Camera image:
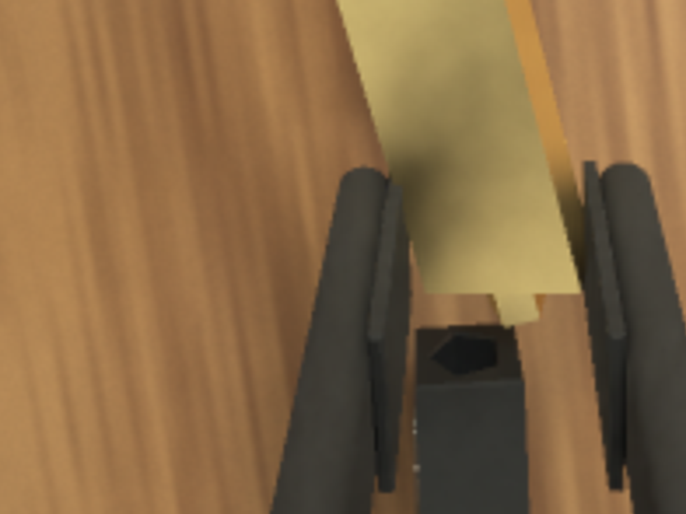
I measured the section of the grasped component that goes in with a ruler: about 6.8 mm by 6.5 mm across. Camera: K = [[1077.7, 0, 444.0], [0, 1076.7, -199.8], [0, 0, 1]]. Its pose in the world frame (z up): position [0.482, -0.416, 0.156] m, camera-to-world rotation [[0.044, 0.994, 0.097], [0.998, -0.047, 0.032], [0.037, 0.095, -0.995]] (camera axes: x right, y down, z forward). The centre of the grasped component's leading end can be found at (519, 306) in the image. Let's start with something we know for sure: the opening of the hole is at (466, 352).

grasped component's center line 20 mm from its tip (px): (478, 156)
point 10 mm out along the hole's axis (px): (463, 269)
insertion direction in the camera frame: [0.04, 0.99, 0.10]
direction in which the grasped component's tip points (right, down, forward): [0.25, 0.94, 0.24]
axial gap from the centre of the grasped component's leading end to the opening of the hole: 5.2 mm
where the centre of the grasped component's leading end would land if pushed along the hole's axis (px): (521, 349)
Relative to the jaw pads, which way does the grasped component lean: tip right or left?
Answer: right
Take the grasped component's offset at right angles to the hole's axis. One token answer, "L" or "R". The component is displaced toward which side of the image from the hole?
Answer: R
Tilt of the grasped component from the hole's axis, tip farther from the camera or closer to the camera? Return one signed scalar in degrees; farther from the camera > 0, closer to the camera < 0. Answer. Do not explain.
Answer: 9
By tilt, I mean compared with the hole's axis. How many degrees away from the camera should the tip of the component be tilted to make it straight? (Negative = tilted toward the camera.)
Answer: -9°
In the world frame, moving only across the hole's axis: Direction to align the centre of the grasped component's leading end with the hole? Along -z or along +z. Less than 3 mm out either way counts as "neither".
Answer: neither
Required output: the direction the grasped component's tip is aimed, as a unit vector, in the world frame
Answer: [0.97, 0.21, -0.14]
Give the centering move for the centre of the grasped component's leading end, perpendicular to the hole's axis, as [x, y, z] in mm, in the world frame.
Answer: [0.0, -6.3, -0.1]
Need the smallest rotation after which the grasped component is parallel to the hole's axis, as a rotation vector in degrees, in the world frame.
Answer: [0, -8, -12]
